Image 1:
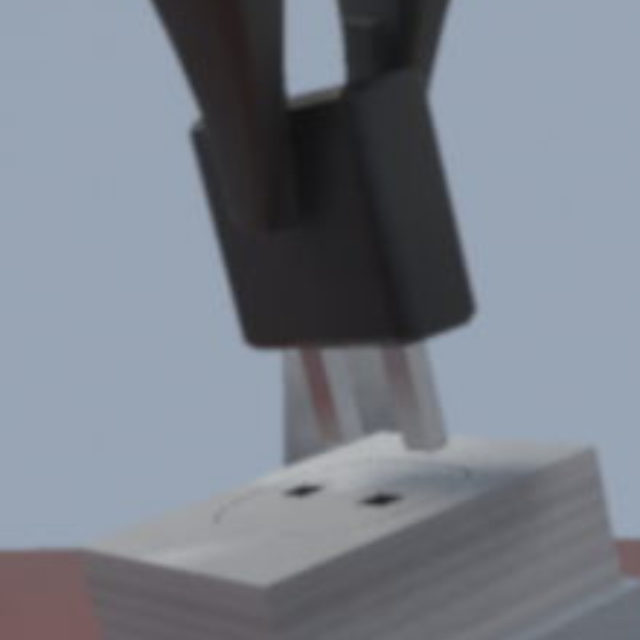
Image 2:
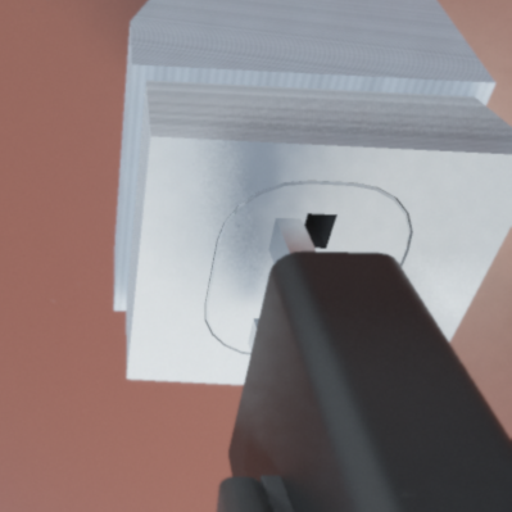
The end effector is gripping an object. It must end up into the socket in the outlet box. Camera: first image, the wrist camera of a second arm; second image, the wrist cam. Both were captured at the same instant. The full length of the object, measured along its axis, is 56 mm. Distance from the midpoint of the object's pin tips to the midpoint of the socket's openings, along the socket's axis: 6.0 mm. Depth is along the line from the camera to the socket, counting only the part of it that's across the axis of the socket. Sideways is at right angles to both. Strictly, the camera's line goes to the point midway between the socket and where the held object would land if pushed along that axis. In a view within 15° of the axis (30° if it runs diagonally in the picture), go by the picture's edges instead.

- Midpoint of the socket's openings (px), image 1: (340, 495)
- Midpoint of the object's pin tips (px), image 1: (384, 445)
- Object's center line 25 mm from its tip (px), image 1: (346, 294)
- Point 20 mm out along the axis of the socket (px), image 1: (312, 374)
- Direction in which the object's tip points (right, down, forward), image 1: [0.22, 0.95, 0.21]
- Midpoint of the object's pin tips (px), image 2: (271, 283)
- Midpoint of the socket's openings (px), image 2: (302, 279)
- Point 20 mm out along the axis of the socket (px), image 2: (335, 364)
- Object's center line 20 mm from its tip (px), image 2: (303, 376)
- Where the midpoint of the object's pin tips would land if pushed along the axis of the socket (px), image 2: (264, 261)
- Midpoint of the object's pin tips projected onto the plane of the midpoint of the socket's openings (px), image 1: (392, 481)
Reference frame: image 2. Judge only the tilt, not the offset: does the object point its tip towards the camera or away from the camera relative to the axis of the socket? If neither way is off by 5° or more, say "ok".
ok
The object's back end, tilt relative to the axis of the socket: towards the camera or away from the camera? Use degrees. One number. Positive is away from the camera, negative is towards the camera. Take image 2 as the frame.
0
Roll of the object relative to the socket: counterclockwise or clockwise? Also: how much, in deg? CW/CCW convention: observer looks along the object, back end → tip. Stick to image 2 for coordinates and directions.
1° counterclockwise
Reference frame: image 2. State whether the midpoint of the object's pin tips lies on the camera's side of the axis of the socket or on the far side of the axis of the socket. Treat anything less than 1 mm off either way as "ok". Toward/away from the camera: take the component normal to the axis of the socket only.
Camera's side
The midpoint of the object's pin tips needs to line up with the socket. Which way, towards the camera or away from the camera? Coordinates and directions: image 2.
Away
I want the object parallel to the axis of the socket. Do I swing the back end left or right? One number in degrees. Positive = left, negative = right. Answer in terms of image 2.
1
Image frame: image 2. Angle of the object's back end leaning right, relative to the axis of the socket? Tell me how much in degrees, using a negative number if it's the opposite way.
1
